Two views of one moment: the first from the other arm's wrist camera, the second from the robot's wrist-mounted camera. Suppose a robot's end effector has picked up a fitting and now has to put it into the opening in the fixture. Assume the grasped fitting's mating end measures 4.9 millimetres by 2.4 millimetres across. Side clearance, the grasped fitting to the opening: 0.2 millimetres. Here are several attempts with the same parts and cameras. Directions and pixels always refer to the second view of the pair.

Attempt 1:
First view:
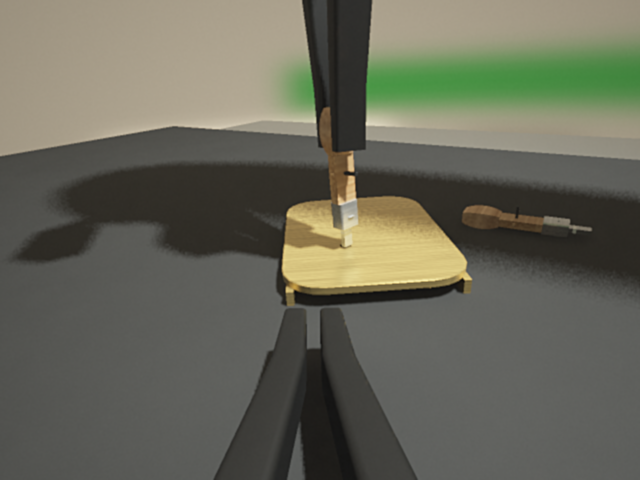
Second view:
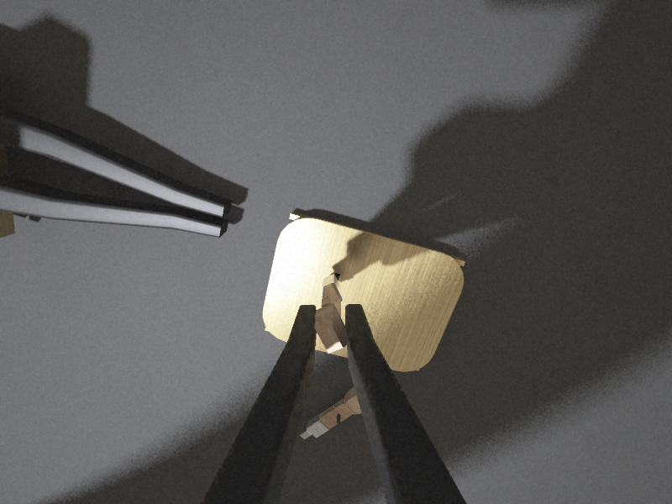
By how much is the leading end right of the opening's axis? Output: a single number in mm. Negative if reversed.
-2

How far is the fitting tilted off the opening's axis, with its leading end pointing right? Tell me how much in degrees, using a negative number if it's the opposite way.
-3

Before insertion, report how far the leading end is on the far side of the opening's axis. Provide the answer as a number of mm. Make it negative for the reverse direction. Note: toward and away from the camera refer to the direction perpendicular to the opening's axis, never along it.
0
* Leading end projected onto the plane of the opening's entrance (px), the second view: [332, 277]
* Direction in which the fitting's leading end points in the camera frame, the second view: [0.00, -0.28, 0.96]

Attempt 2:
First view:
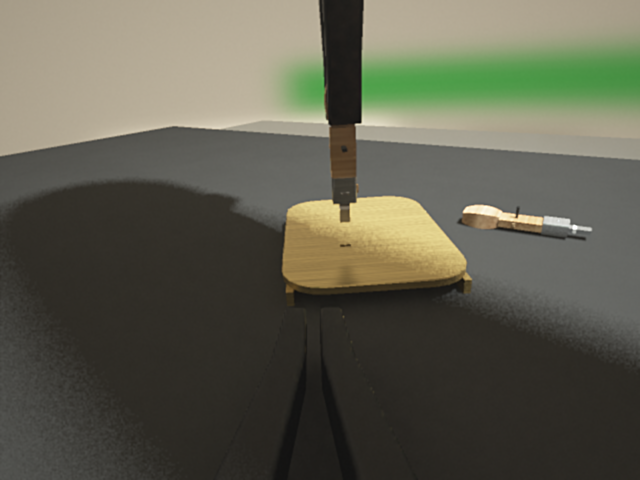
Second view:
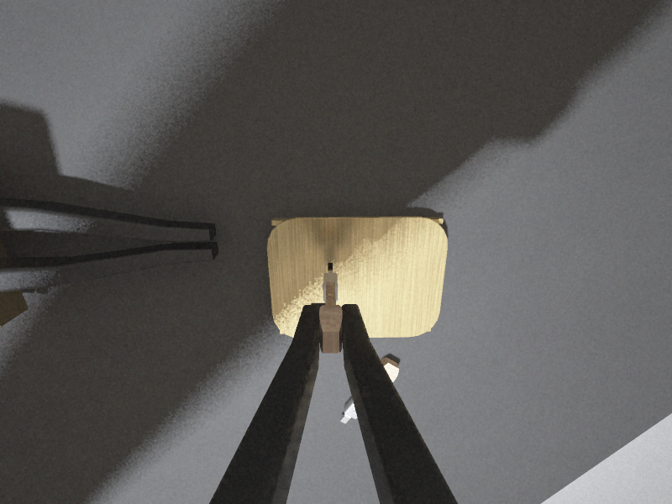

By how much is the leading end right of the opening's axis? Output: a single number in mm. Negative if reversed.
0

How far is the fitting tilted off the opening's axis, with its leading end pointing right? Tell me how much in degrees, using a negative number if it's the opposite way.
0

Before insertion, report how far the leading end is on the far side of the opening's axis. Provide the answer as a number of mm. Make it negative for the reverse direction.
0
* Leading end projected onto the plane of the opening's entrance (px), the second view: [330, 266]
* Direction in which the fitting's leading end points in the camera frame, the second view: [-0.02, -0.32, 0.95]

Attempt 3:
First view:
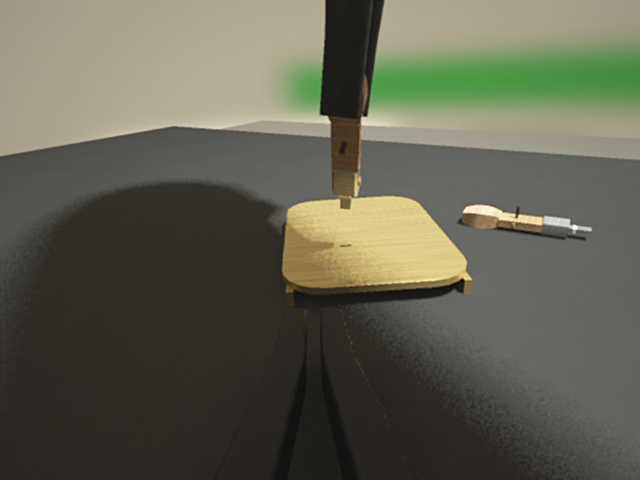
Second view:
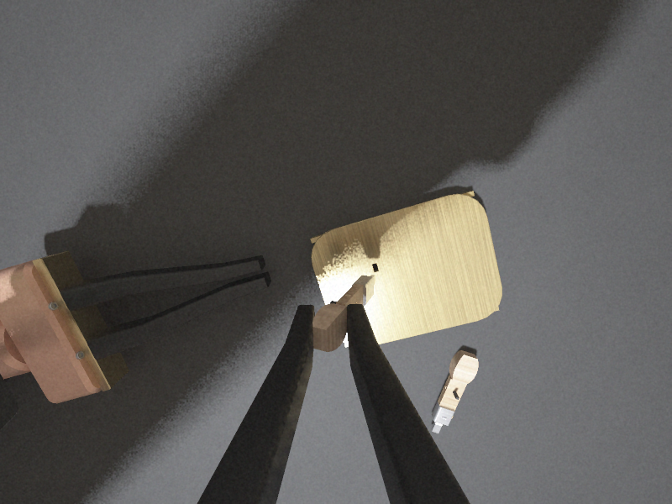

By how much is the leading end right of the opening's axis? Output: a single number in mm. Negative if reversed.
-2

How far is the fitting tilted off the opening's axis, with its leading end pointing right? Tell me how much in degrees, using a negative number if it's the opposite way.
22

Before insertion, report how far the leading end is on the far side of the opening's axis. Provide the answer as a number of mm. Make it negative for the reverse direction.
0
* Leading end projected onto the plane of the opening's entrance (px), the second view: [371, 269]
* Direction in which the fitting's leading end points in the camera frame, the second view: [0.43, -0.28, 0.86]

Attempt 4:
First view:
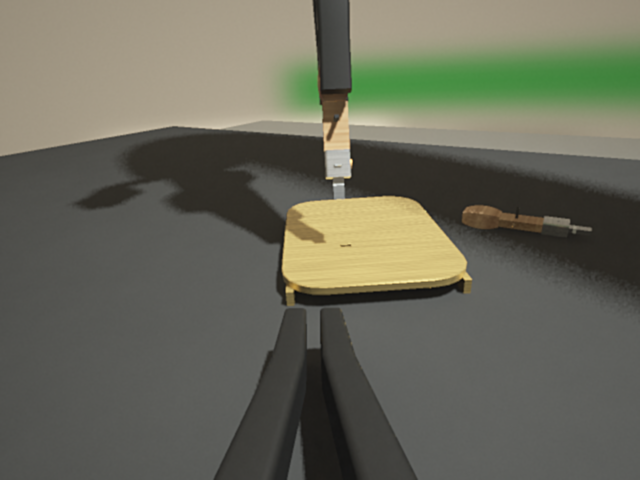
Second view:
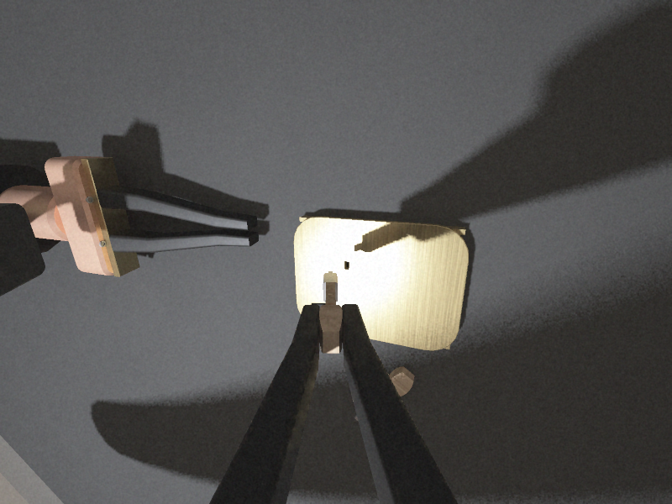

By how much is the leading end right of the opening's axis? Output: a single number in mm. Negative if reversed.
-2

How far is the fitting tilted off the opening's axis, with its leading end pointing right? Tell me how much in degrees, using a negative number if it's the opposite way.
-21

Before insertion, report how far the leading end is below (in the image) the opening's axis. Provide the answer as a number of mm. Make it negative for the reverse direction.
-2
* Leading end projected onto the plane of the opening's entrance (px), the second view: [344, 261]
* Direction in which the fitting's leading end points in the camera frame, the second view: [-0.02, -0.32, 0.95]

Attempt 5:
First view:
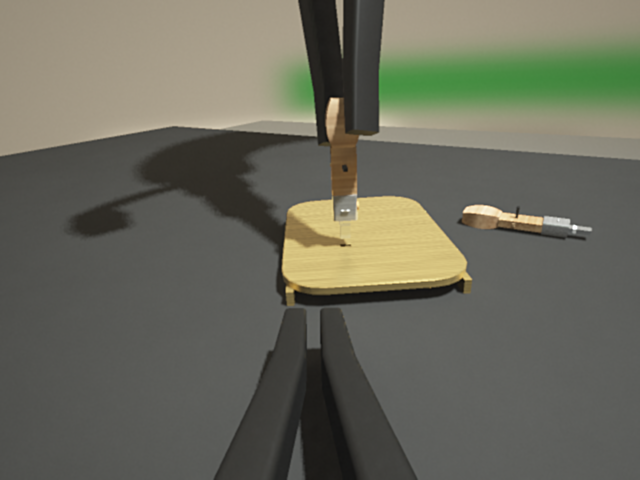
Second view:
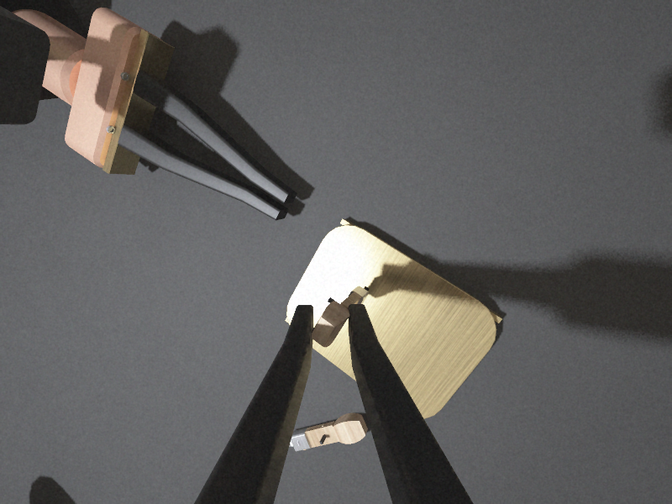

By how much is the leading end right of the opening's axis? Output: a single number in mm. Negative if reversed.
0

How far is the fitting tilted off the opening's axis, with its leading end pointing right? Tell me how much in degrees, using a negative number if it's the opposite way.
0

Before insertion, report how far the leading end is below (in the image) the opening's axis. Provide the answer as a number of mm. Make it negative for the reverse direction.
0
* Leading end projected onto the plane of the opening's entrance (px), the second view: [364, 291]
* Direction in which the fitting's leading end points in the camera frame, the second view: [0.33, -0.10, 0.94]
